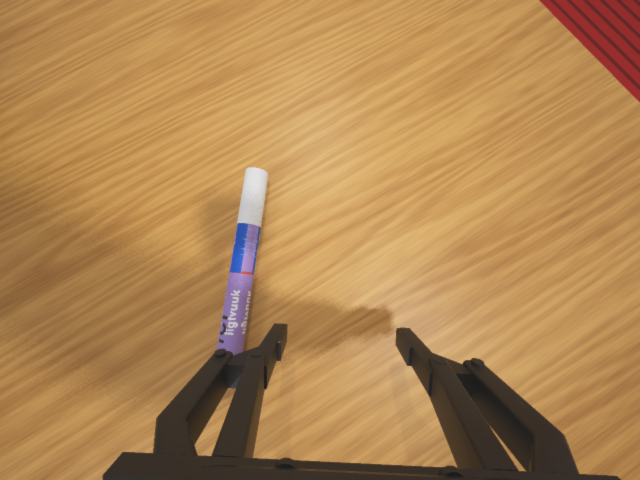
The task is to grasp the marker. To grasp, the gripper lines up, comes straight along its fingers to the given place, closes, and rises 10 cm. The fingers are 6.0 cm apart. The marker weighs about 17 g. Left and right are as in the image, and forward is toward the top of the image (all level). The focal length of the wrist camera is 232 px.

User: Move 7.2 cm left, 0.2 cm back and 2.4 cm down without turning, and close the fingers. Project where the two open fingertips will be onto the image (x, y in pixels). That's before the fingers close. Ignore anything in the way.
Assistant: (184, 326) and (274, 329)

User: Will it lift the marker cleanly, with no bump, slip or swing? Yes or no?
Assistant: Yes
